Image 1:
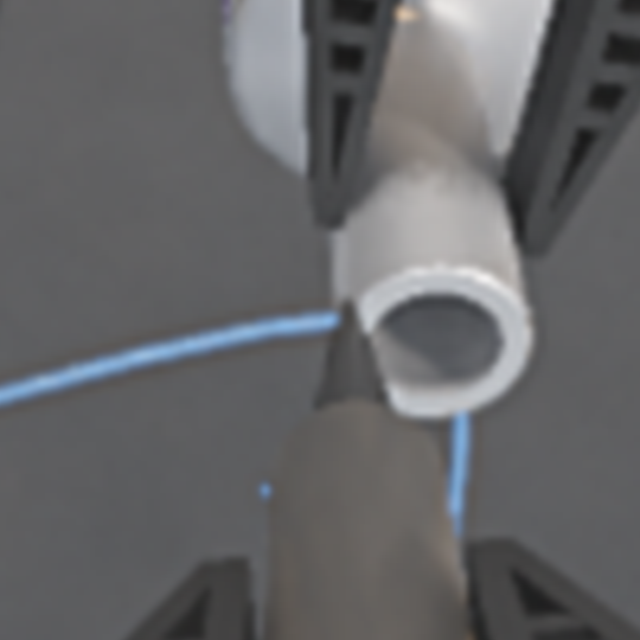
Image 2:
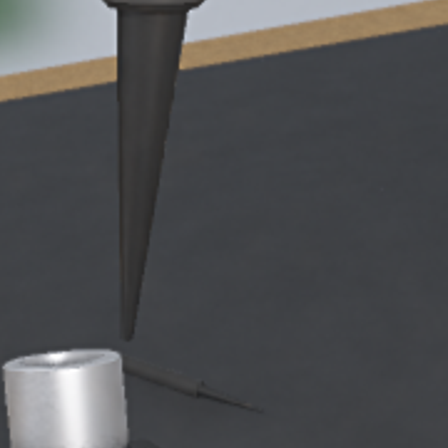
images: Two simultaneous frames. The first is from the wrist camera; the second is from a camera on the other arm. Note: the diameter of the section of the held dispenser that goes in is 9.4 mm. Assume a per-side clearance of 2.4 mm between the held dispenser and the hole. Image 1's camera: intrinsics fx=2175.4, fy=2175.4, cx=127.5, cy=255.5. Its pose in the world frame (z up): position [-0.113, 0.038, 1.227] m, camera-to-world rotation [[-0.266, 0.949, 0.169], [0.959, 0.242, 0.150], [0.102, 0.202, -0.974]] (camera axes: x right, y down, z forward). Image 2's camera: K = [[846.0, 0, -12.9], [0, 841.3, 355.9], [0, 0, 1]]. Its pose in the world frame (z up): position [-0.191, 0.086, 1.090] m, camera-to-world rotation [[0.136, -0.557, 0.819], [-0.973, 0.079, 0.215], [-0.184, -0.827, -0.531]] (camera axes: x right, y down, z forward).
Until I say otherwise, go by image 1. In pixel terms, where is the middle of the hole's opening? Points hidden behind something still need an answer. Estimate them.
(435, 345)

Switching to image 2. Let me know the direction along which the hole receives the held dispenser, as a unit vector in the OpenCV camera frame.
[0.11, 0.99, 0.13]

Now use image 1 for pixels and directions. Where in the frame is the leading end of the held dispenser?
(348, 306)

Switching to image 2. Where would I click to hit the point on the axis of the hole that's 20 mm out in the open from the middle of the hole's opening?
(49, 239)

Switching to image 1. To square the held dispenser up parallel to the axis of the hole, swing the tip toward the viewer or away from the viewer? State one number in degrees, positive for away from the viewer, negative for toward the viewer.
-22

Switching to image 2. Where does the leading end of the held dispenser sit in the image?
(126, 338)

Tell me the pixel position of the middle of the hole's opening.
(61, 358)

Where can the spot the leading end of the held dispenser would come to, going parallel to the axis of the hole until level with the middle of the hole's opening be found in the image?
(128, 357)

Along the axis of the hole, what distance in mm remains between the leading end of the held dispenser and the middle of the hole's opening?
3.1 mm

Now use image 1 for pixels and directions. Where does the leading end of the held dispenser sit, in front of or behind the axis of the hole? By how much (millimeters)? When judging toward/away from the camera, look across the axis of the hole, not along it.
8.8 mm in front

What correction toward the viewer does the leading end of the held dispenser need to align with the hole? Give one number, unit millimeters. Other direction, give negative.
-8.8

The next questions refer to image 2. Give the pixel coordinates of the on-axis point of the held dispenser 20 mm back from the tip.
(136, 218)

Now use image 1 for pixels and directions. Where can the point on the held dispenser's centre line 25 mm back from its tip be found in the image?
(352, 384)

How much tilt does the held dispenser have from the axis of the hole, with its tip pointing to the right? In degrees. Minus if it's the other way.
0

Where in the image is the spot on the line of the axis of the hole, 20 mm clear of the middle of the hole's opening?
(454, 475)

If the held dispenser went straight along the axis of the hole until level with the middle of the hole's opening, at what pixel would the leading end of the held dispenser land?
(346, 288)

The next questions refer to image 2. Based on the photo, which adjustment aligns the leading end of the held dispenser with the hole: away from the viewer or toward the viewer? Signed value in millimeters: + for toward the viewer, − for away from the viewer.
-5.3

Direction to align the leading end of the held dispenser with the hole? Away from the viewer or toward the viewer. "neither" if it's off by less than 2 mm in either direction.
away
